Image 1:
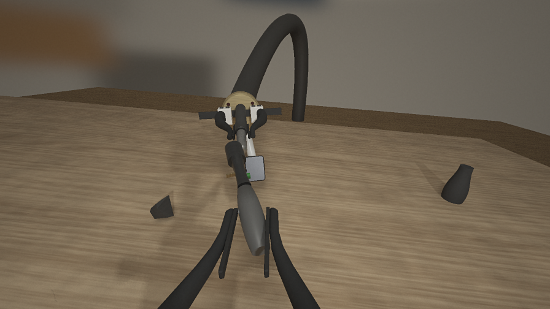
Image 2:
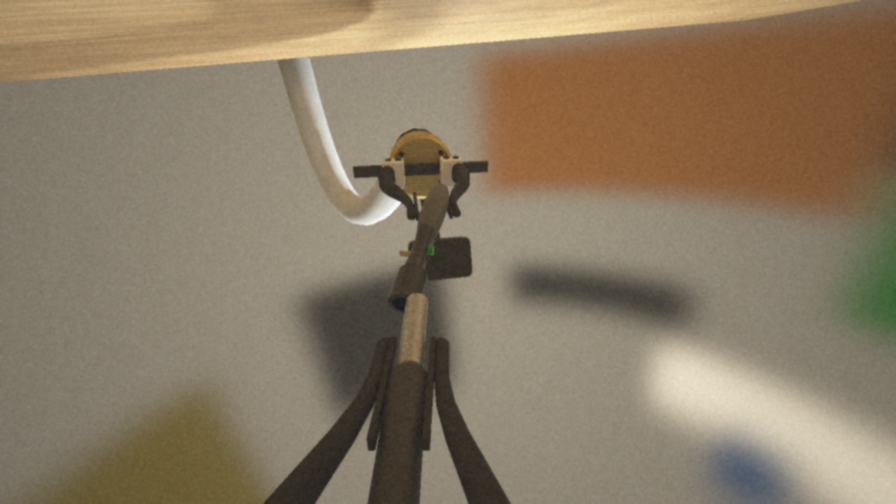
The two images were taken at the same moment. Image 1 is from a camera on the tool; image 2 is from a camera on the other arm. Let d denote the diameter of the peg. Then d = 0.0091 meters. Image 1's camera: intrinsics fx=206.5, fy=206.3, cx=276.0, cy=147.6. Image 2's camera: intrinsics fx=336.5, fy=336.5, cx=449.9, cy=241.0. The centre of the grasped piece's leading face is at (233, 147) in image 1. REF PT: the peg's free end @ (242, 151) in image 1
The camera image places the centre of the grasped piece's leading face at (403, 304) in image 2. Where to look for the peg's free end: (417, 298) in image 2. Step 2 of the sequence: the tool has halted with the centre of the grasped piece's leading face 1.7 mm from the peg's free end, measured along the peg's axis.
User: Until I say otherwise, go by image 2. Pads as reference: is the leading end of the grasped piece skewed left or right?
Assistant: left
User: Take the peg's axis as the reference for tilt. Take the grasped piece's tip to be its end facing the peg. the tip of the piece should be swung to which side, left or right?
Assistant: right
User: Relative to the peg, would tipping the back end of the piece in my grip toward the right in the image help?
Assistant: No
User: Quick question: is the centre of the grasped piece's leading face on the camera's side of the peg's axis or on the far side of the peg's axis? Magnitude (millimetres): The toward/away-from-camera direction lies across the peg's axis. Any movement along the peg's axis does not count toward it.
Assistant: 6.4 mm to the far side
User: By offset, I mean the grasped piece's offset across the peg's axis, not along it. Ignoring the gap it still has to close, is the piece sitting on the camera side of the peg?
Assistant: No
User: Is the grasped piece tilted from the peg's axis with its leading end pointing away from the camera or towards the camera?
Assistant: away
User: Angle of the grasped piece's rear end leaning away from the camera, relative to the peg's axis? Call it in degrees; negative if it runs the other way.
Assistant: -11
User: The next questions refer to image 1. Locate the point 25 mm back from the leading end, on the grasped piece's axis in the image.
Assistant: (238, 167)
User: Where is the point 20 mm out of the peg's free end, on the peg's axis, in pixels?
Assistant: (242, 164)
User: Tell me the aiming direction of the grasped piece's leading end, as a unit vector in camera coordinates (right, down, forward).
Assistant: [-0.32, -0.62, 0.72]
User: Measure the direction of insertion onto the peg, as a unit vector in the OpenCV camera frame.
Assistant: [-0.16, -0.51, 0.85]
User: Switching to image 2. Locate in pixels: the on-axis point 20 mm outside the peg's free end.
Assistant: (421, 268)
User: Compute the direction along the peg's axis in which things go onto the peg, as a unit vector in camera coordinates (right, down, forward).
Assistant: [0.00, 0.55, -0.83]
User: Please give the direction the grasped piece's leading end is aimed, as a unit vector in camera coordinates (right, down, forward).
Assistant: [-0.16, 0.67, -0.73]
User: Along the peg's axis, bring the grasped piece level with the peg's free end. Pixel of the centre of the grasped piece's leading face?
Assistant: (402, 307)
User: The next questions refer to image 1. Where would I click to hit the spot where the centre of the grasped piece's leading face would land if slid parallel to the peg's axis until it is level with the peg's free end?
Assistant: (233, 146)
